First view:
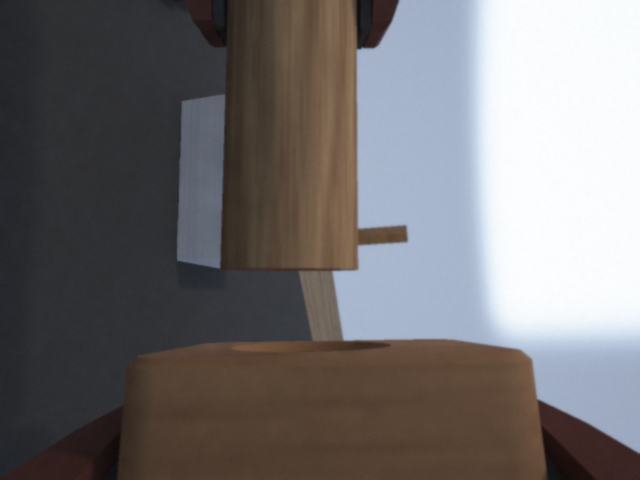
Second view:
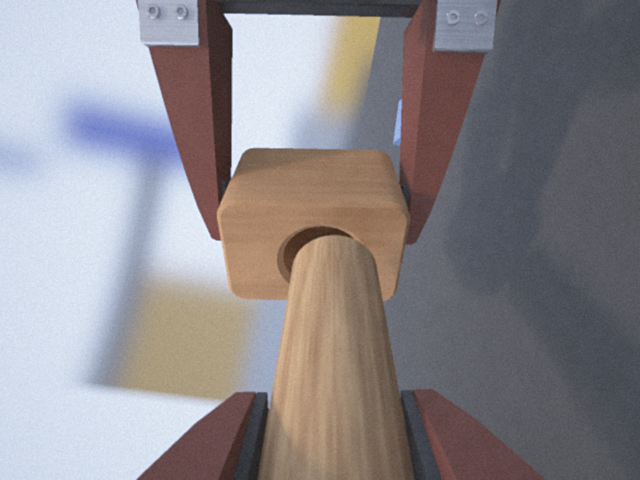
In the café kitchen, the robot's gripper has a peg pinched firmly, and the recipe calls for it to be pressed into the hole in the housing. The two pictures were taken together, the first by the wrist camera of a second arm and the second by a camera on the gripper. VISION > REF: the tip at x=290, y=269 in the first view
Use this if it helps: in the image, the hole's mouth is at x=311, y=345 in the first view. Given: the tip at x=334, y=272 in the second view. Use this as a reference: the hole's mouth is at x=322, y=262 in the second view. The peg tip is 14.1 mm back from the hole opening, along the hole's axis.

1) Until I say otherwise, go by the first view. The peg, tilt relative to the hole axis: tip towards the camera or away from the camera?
away
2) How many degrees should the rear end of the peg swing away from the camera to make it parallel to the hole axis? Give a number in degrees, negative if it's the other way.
6.4
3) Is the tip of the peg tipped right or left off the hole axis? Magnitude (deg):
0.9 degrees left
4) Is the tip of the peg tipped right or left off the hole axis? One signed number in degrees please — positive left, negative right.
0.9
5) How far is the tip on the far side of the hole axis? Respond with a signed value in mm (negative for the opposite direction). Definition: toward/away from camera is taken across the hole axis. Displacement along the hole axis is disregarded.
-8
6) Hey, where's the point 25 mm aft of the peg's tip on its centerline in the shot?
x=291, y=138
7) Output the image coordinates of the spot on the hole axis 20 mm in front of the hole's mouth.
x=310, y=246
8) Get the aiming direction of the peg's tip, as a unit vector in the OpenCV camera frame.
[0.00, 1.00, -0.10]
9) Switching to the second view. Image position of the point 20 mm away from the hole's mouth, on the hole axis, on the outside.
x=322, y=305
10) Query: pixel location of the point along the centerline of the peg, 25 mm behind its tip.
x=334, y=332
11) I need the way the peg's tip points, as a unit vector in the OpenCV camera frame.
[0.03, -0.50, 0.87]
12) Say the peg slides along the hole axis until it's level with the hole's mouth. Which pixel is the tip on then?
x=333, y=243
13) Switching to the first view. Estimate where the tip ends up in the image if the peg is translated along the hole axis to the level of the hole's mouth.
x=290, y=348
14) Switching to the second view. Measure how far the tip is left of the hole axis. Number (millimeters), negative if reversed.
-4
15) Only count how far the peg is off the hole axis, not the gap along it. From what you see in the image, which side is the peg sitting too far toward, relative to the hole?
The right
